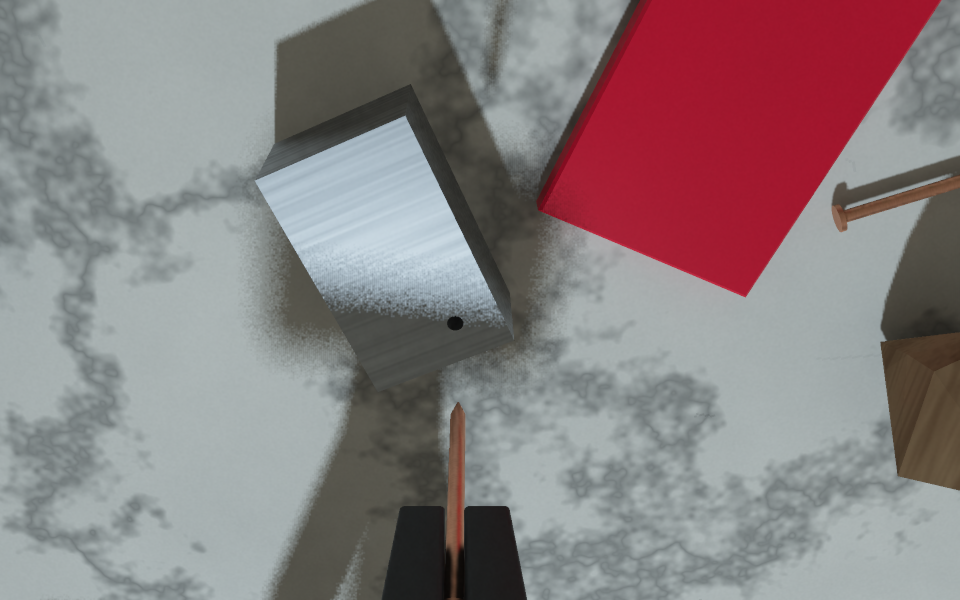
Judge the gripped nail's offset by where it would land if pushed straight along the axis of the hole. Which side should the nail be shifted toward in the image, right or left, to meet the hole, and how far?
Left, 0.6 mm
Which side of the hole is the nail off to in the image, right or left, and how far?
Right, 0.6 mm
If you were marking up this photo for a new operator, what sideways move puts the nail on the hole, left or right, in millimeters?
Left, 0.6 mm
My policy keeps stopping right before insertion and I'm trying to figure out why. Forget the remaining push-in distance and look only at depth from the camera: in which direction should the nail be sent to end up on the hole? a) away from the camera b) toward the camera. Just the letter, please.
b
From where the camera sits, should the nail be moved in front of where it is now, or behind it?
in front
